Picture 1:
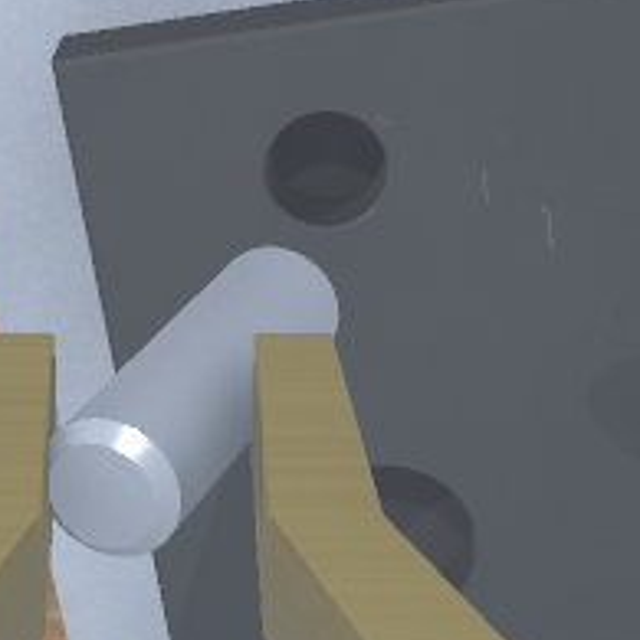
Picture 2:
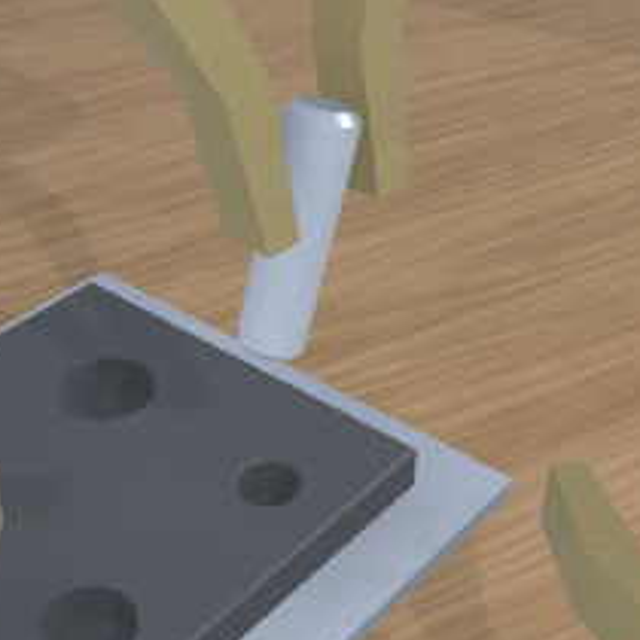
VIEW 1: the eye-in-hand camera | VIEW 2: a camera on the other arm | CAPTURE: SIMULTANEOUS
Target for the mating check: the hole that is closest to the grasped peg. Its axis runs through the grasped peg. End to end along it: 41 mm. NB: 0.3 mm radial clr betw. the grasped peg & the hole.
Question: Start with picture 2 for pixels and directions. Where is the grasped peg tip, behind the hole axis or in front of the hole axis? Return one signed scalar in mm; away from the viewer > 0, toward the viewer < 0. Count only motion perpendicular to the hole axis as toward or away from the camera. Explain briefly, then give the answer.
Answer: Picture 2: tip at x=268, y=349, hole at x=268, y=482
Picture 1: tip at x=282, y=301, hole at x=326, y=171
Let g be the gap along the axis, d the offset away from picture 2's camera, and s the offset to the right in picture 2
s ≈ 1.0 mm
In picture 2 it looks 23.0 mm out along the axis: 0.73 g + 0.68 d = 23.0
In picture 1 it looks -3.6 mm across the axis (right is positive): -0.6 d - 0.8 s = -3.6
Solving: g = 27.2 mm, d = 4.7 mm
Answer: 4.7
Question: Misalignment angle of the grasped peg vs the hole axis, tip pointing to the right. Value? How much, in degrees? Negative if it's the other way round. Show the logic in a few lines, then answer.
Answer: Tip at x=268, y=349
30 mm back along its center line: x=309, y=176
If it were straight, that would be at x=263, y=186
The difference has a component of 47.7 px to the right
At about 6.49 px/mm, that's 47.7 / 6.49 = 7.3 mm
Its rear end leans asin(7.3 / 30) = 14° that way, so its tip points to the left
Answer: -14
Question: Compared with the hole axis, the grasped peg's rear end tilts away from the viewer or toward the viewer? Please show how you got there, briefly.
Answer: If it were straight, the grasped peg would be seen about 54° from end-on
It's seen about 66° from end-on
Its rear end leans 66 - 54 = 12° away from the viewer, so its tip points toward the viewer
Answer: Away
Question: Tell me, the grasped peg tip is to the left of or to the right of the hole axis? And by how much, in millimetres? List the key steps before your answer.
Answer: Tip at x=268, y=349, hole at x=268, y=482
Gap along the axis ≈ 27.0 mm
Pushed straight in, it lands at x=272, y=465
Its miss has a component of 5.1 px to the right
Scale that way ≈ 5.28 px/mm
Offset = 5.1 / 5.28 = 1.0 mm
Answer: Right, 1.0 mm
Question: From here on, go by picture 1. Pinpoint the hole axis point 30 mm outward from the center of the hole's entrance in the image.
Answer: x=322, y=283
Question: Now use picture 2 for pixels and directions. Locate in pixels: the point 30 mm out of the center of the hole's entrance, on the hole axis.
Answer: x=262, y=351
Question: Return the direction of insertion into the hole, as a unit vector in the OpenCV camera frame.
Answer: [0.03, 0.71, 0.71]
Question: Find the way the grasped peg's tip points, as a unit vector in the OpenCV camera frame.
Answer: [-0.22, 0.81, 0.54]
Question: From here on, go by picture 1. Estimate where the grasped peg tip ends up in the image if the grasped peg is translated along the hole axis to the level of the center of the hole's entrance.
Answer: x=290, y=199
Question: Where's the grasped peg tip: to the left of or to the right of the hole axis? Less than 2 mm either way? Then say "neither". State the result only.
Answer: Left
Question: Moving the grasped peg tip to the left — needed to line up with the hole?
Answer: No
